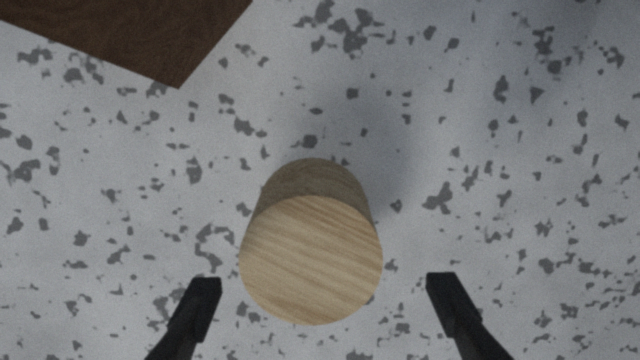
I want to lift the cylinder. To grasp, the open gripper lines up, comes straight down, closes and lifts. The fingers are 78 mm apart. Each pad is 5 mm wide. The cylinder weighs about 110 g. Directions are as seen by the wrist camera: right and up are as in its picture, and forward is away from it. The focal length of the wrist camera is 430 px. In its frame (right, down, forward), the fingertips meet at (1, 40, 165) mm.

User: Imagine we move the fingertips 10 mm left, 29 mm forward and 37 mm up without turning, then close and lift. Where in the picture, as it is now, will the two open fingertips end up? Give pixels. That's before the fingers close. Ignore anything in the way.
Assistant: (215, 186) and (388, 183)

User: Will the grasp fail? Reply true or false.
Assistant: true
